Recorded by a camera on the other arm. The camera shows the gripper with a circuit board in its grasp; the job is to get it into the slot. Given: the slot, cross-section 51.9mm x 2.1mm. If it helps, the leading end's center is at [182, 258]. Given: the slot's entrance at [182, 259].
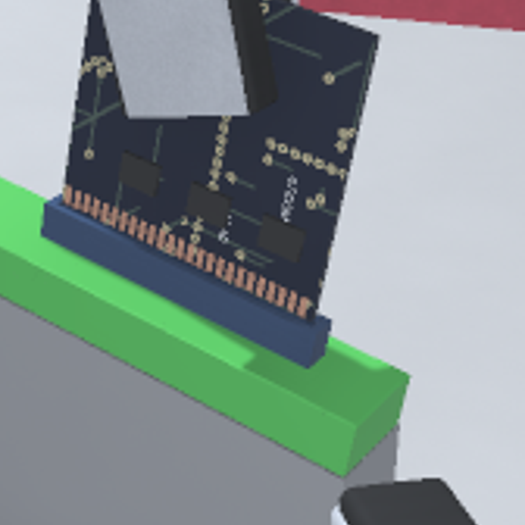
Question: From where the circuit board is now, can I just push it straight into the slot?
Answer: Yes. It's lined up and straight, so guide it straight in.

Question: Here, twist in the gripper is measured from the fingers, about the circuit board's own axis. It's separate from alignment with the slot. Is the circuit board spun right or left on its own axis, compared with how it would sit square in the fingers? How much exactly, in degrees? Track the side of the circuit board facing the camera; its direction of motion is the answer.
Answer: 0°
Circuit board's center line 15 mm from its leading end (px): [196, 183]
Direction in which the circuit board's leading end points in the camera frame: [-0.10, 0.90, 0.42]
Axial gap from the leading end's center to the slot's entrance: 0.000 m
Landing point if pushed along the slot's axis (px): [182, 259]
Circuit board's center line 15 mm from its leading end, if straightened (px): [196, 183]
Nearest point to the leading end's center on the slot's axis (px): [182, 258]
